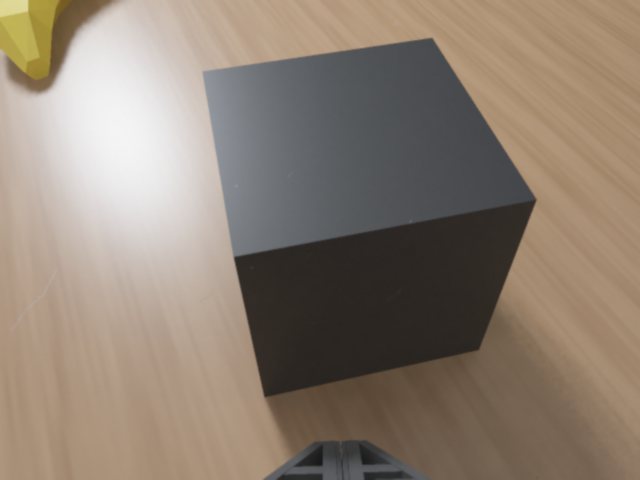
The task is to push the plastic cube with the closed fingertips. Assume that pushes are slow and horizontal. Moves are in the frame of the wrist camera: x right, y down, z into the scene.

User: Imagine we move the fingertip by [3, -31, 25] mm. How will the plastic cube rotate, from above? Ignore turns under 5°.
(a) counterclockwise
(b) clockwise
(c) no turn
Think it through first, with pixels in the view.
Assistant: The push goes from [340, 460] to [347, 288].
In the view, it goes mostly up.
The center of mass is at [347, 218]. Projected to the push's height, it's at [347, 223].
The push's line passes through the center of mass.
Pushing up, through the center of mass, slides it with almost no turn.
Answer: c

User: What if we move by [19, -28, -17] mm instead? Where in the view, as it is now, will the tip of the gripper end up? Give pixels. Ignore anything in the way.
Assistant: [461, 328]
